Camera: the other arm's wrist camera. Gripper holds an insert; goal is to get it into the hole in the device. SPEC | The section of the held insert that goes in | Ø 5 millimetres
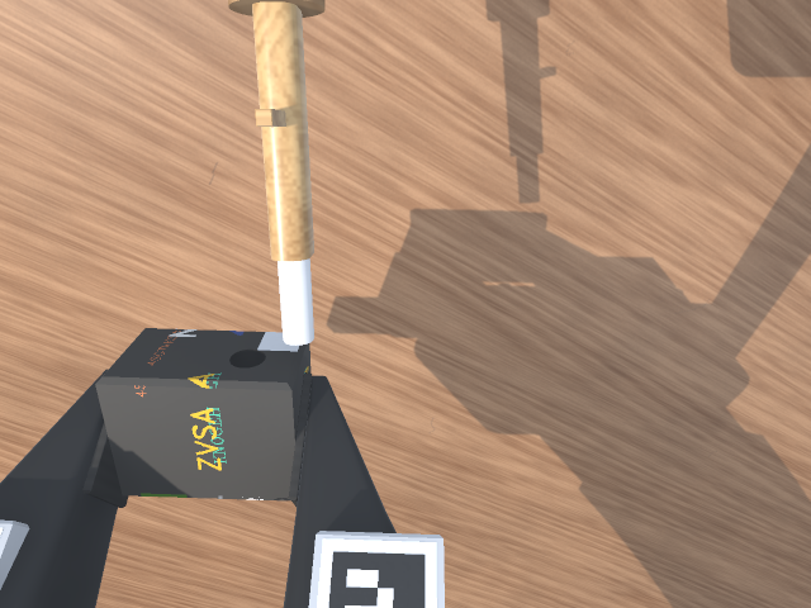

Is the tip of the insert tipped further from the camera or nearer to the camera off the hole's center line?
Nearer

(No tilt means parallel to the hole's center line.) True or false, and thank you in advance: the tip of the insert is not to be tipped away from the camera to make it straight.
False

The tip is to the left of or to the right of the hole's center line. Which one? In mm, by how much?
8.2 mm right

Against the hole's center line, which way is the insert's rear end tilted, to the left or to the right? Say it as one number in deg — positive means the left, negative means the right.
0
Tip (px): [298, 339]
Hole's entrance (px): [247, 358]
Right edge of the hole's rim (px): [265, 356]
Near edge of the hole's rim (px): [247, 367]
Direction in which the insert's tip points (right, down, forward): [0.01, 0.96, 0.27]
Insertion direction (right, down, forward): [-0.03, 0.91, 0.42]
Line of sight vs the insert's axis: 69 degrees
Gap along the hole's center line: 2.9 mm
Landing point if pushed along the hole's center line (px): [299, 355]
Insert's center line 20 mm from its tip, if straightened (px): [292, 220]
